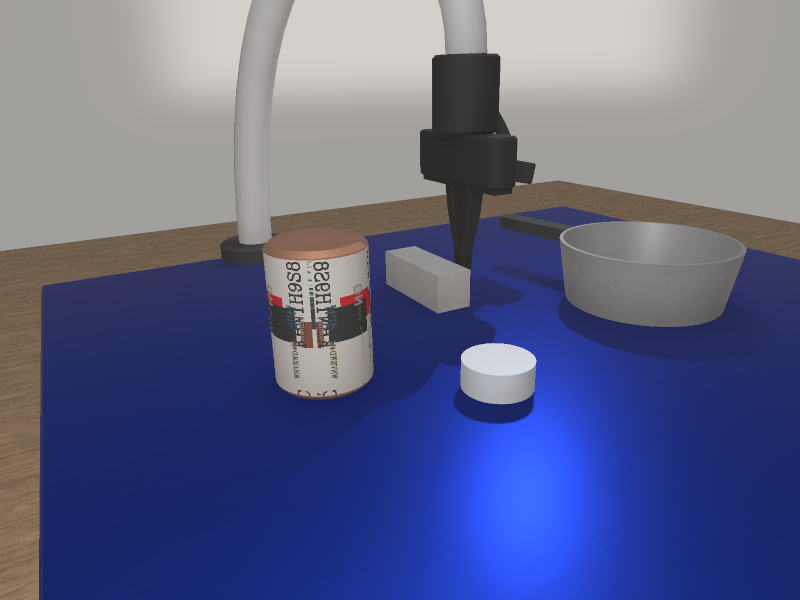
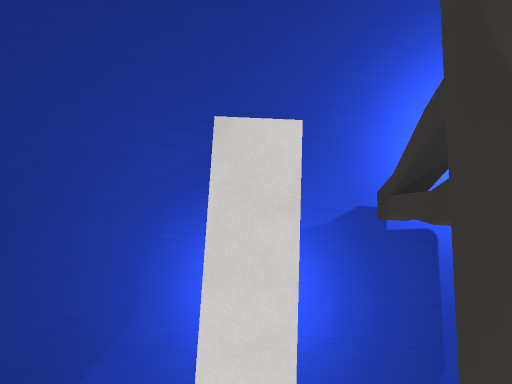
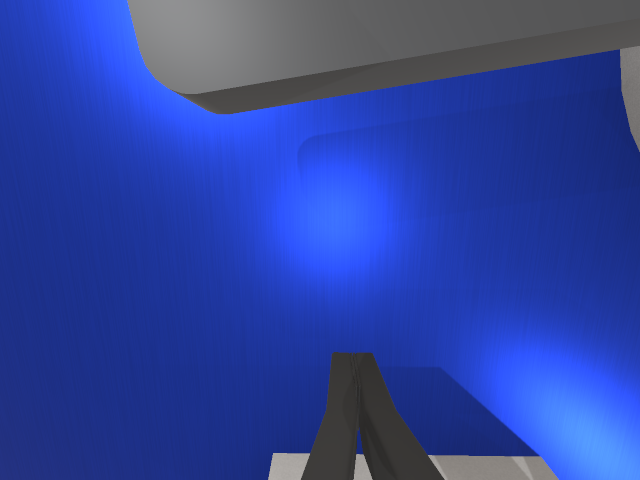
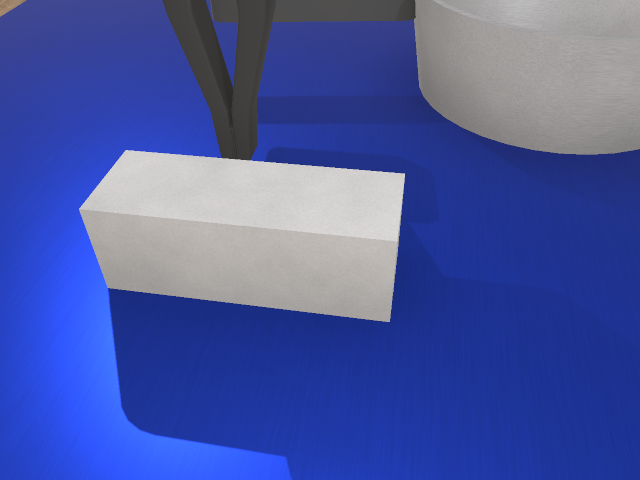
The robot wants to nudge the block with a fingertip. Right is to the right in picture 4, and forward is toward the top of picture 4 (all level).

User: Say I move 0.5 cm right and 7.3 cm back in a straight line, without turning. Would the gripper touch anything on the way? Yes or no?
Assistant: Yes
